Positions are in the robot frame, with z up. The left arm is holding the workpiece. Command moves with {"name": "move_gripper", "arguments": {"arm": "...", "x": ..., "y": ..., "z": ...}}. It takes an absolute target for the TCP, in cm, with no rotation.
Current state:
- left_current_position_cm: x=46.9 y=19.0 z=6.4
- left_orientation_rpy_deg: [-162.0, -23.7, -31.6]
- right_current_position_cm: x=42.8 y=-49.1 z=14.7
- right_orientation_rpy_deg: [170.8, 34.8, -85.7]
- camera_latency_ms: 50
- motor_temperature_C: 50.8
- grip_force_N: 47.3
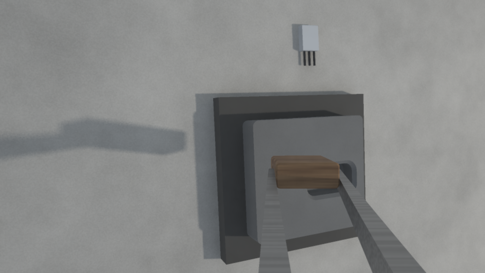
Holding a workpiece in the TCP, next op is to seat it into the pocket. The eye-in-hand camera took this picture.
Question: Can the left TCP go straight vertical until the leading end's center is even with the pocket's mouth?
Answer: {"name": "move_gripper", "arguments": {"arm": "left", "x": 46.9, "y": 19.0, "z": 4.2}}
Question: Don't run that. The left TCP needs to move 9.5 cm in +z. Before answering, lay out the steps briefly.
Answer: Now at x=46.9 y=19.0 z=6.4
Move by x=0.0 y=0.0 z=9.5
x: 46.9 + 0.0 = 46.9
y: 19.0 + 0.0 = 19.0
z: 6.4 + 9.5 = 15.9
So: {"name": "move_gripper", "arguments": {"arm": "left", "x": 46.9, "y": 19.0, "z": 15.9}}
